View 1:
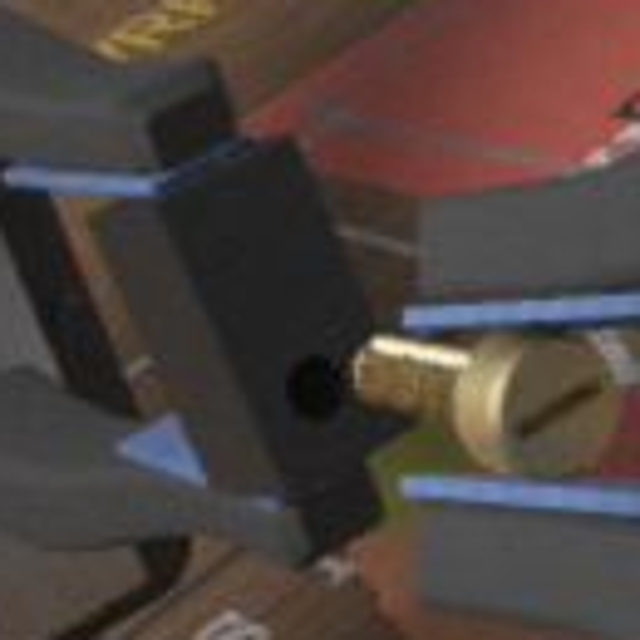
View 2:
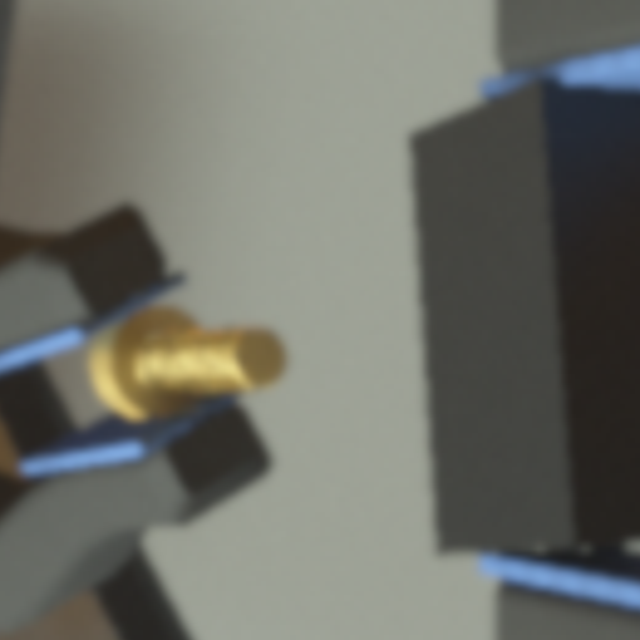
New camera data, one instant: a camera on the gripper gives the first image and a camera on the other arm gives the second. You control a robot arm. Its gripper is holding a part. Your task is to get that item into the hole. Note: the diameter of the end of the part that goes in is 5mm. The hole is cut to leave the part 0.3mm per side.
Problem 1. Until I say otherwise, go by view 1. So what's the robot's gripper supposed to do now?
Tilt the part's rear end 7° up in the image, pivoting on its tip. Shift the part 1.4 mm down in the image and 7.3 mm away from the camera. Then push it straight in.
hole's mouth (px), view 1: [316, 388]
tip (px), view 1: [383, 370]
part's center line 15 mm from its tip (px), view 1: [496, 394]
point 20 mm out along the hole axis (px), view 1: [436, 388]
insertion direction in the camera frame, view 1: [-0.40, -0.02, 0.92]
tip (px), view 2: [260, 358]
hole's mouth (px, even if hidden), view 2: [498, 246]
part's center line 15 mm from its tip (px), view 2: [175, 360]
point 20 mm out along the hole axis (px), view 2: [357, 291]
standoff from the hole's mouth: 25.2 mm
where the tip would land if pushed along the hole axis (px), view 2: [425, 312]
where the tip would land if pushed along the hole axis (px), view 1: [237, 373]
